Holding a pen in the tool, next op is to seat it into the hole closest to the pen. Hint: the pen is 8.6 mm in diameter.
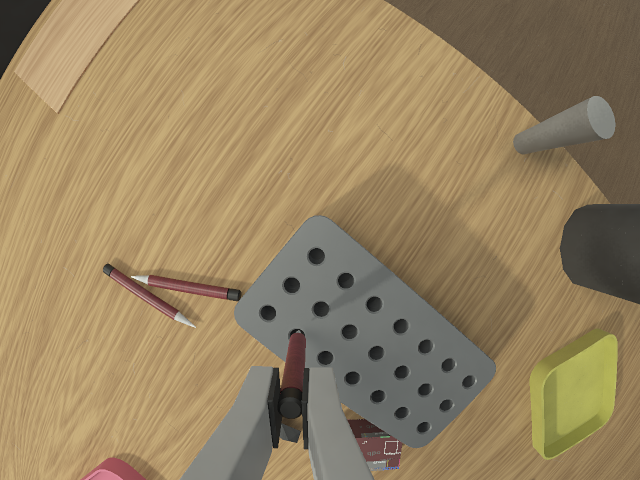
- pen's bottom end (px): (298, 330)
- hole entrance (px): (297, 336)
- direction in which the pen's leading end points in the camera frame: [-0.03, -0.03, 1.00]
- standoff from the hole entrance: 6.2 mm
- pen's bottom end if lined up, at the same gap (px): (296, 340)
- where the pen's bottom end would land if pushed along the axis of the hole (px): (299, 327)

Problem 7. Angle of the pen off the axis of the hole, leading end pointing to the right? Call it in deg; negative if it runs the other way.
-1

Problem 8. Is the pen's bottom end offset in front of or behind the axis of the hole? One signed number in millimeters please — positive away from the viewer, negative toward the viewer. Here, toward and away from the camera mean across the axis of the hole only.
-6.1

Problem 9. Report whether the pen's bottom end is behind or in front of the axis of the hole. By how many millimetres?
6.1 mm in front

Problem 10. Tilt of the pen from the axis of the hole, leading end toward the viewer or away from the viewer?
away

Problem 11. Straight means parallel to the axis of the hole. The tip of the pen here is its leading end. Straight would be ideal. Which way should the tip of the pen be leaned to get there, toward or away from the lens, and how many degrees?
Toward the lens, 2°
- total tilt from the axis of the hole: 3 degrees
